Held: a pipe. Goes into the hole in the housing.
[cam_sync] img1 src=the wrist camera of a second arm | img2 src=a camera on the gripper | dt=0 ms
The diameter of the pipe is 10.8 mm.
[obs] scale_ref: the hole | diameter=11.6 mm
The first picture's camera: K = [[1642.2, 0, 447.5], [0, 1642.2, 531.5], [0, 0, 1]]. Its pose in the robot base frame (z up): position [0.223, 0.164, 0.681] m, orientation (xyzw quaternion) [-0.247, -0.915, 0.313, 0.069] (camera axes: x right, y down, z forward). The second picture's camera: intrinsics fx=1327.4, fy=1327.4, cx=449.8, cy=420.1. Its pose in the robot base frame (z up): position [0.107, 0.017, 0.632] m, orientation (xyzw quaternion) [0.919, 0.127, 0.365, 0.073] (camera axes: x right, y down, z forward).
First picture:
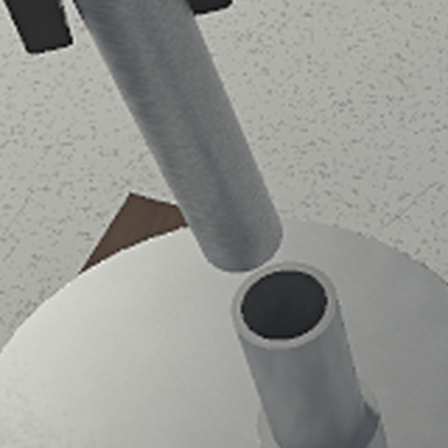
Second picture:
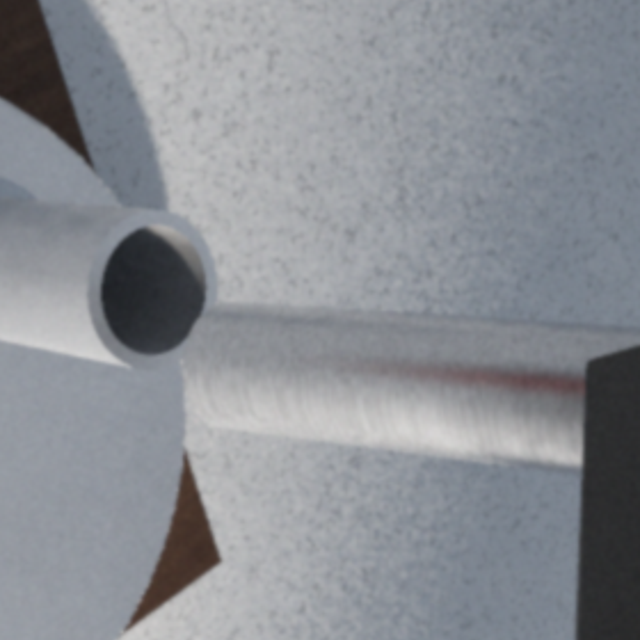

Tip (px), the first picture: [241, 236]
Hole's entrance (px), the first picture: [284, 304]
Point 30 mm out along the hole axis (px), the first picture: [237, 149]
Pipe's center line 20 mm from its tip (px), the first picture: [198, 144]
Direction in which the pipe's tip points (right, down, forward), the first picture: [0.14, 0.38, 0.92]
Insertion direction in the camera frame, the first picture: [0.09, 0.48, 0.87]
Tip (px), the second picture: [228, 364]
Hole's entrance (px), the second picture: [155, 290]
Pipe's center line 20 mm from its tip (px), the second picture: [421, 383]
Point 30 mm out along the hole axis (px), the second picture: [405, 328]
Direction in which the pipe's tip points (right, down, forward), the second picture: [-0.83, -0.09, 0.55]
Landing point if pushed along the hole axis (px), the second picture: [155, 350]
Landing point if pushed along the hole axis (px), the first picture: [256, 283]

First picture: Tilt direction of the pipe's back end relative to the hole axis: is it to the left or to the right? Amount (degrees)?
4.4° left

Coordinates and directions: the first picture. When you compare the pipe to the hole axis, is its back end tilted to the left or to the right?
Left

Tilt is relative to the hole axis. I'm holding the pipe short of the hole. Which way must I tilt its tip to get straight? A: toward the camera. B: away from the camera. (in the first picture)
A

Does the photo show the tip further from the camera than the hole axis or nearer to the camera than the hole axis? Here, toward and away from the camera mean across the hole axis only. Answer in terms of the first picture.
Further

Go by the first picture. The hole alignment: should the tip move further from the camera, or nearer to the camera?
Nearer
